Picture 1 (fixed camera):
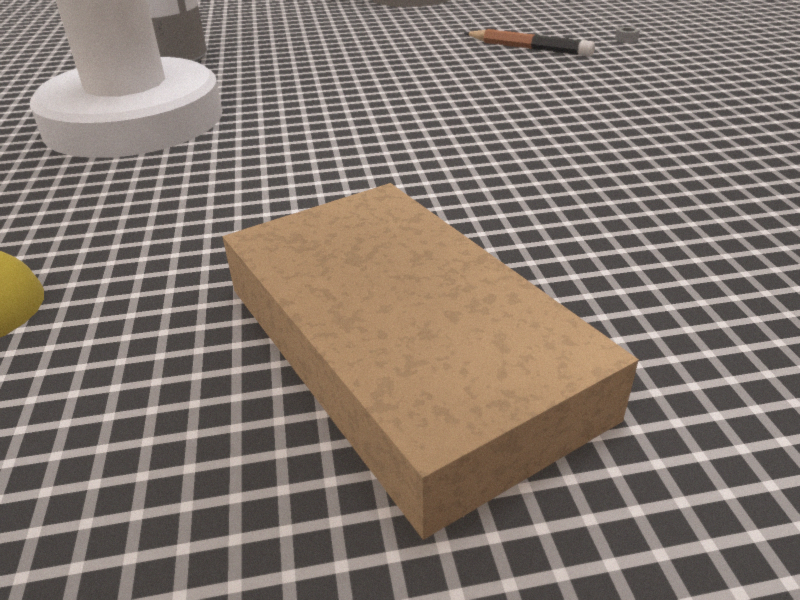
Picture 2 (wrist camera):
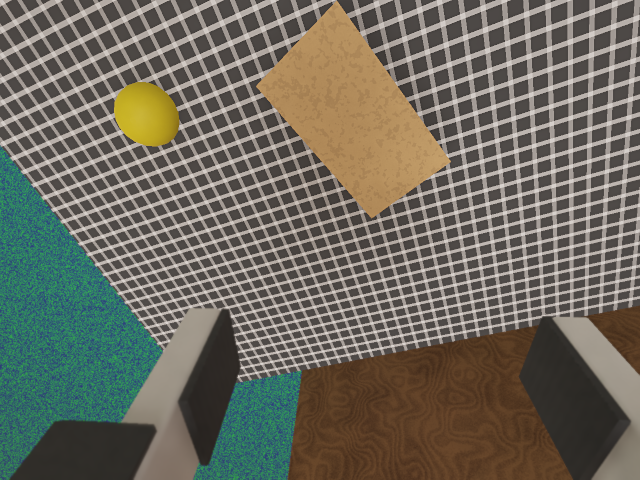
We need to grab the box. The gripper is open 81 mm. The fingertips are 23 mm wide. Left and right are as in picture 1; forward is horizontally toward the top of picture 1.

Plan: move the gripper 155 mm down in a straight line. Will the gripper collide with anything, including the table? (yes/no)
yes
